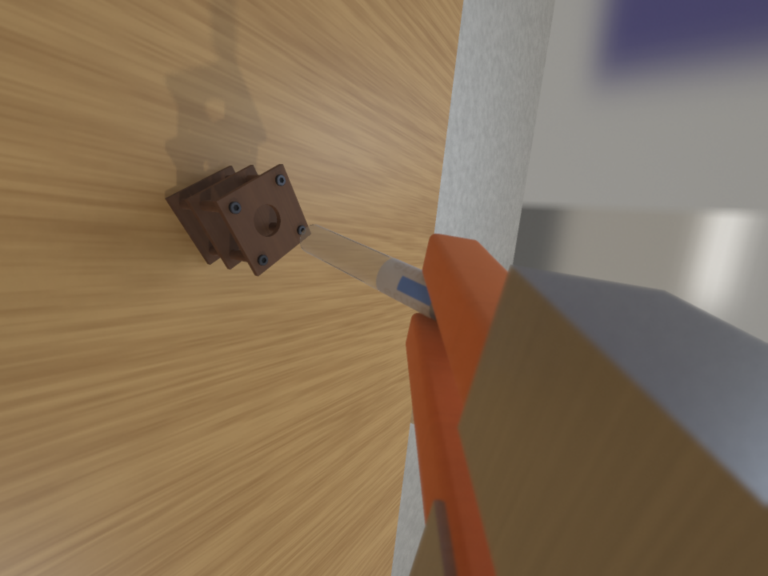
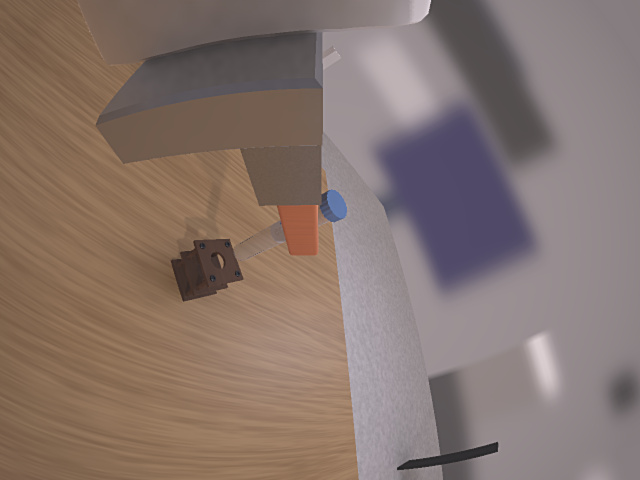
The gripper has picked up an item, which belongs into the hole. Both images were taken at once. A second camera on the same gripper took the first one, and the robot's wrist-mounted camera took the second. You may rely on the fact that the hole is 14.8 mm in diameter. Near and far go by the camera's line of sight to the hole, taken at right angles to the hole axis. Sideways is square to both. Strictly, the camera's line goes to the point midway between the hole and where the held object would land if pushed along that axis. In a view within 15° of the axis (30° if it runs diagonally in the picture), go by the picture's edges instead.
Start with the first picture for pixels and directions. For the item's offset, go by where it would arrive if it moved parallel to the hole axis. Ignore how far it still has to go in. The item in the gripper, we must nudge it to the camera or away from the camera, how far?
To the camera, 1.3 mm.

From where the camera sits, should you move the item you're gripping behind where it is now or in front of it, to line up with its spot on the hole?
In front
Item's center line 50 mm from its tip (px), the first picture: (400, 281)
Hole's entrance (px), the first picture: (267, 220)

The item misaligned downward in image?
Yes

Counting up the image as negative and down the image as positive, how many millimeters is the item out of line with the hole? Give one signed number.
+5.5 mm
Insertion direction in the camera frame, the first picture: [-0.82, -0.17, 0.54]
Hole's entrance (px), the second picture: (218, 260)
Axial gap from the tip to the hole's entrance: 27.4 mm
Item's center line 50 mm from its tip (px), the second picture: (284, 230)
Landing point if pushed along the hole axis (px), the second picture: (218, 266)
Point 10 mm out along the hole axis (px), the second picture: (225, 255)

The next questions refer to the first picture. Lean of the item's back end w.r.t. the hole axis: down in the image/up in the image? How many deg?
Down, 11.9°
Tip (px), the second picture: (240, 252)
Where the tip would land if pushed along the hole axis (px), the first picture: (269, 232)
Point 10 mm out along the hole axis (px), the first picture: (282, 222)
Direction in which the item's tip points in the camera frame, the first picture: [-0.72, -0.37, 0.58]

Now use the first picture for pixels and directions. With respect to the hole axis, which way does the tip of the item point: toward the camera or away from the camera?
Away

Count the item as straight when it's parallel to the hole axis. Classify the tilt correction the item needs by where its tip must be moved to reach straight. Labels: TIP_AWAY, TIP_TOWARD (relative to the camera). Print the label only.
TIP_TOWARD
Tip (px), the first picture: (311, 238)

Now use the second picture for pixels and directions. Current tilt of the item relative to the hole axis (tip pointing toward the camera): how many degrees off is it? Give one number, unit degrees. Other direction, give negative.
-13.0
